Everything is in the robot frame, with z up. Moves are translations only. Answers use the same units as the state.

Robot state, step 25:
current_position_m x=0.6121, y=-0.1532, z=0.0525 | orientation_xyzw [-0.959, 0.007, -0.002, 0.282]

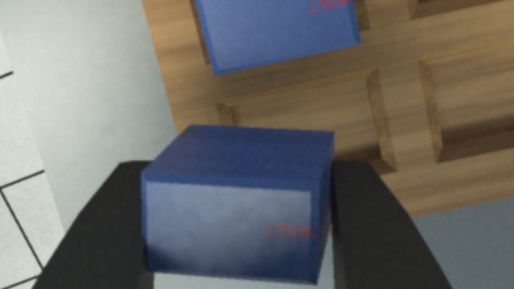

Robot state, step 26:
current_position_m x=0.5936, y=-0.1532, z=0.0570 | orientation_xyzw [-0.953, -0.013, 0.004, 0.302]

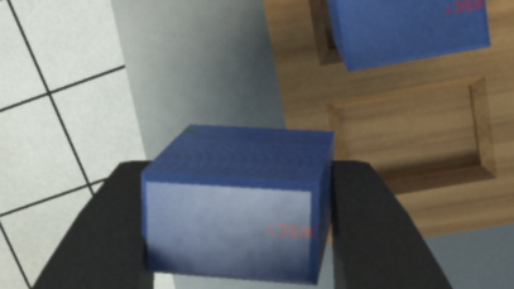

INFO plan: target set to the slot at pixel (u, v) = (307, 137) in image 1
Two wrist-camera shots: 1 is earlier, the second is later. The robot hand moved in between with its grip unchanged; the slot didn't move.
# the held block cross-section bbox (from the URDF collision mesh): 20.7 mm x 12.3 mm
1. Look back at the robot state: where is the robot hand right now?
x=0.5936, y=-0.1532, z=0.0570
